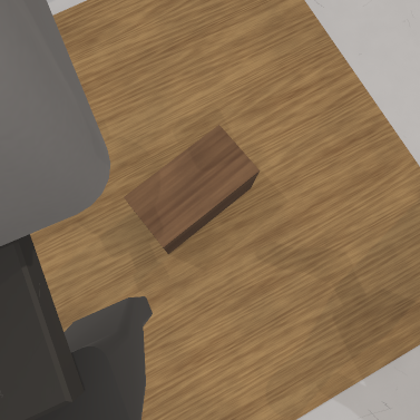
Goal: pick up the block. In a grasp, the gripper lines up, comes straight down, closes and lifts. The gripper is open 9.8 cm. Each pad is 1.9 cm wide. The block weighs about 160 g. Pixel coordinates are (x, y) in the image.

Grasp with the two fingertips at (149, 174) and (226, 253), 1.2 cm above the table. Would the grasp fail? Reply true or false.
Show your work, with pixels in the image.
Way in: clear.
The fingers overlap it by 4.3 cm from their tips.
Width at the pads: 5.0 cm
Once gripped, the pads press on it head-on.
Weight: about 160 g
Center of mass: (192, 192), 1.4 cm horizontally from the middle of where it's gripped
The pads can hold that.
Answer: false
